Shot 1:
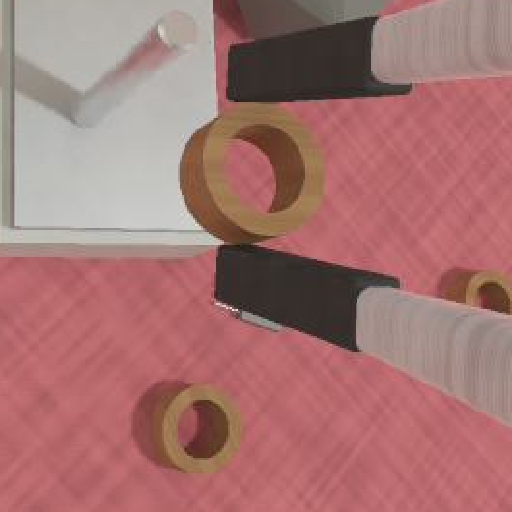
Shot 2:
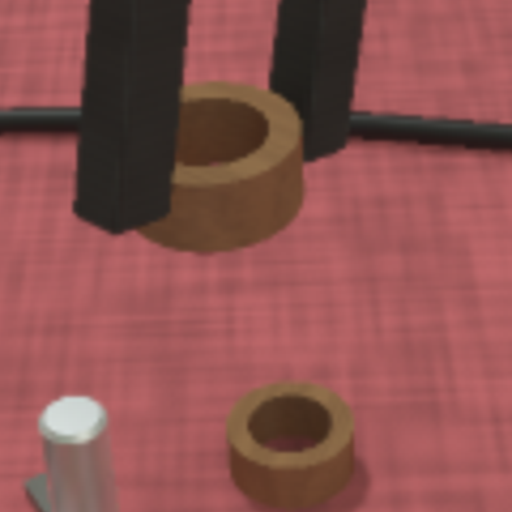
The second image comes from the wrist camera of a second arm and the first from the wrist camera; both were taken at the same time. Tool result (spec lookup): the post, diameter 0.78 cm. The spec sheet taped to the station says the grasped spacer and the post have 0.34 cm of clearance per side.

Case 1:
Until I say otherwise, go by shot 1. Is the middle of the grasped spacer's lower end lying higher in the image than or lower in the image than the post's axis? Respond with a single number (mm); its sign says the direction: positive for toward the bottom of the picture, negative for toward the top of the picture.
29.8
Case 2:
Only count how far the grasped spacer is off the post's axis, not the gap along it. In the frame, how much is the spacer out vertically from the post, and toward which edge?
29.8 mm, toward the bottom edge
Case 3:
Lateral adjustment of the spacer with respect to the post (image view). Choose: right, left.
Left
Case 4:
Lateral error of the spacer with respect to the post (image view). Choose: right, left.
Right
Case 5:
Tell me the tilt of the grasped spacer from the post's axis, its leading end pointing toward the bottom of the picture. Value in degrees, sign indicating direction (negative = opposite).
1
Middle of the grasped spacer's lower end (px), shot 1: [238, 180]
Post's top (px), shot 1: [179, 29]
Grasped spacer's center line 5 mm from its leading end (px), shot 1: [251, 174]
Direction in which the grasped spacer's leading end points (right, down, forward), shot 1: [-0.46, 0.23, 0.86]
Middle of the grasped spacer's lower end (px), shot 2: [213, 199]
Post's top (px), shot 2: [72, 415]
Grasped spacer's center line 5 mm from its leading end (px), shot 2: [210, 165]
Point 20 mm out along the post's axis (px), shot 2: [52, 274]
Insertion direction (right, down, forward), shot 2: [0.04, 0.81, 0.59]
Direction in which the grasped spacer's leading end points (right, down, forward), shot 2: [0.06, 0.81, 0.59]
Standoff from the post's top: 10.4 mm
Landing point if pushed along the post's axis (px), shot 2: [218, 268]
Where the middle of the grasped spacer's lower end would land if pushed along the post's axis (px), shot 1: [212, 192]
